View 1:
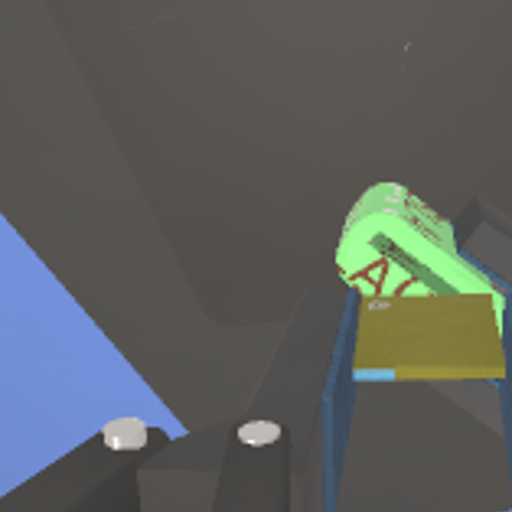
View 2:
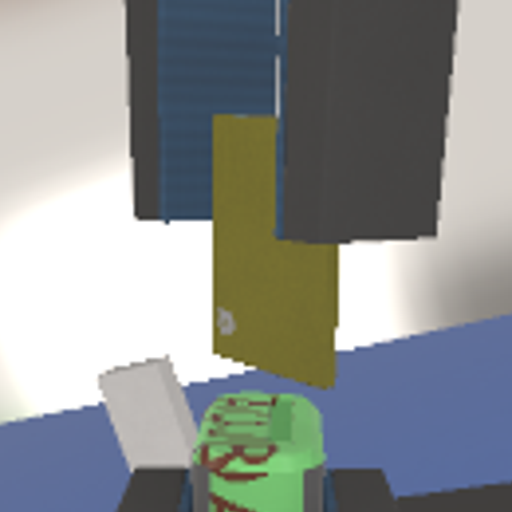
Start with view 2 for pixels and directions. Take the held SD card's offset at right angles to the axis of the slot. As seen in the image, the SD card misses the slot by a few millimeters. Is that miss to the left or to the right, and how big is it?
To the left, 2 mm

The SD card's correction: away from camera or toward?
Away from the camera.

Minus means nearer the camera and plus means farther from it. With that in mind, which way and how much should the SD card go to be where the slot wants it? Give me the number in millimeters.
+2 mm

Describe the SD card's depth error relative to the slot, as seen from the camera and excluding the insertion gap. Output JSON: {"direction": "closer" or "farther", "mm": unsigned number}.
{"direction": "closer", "mm": 2}
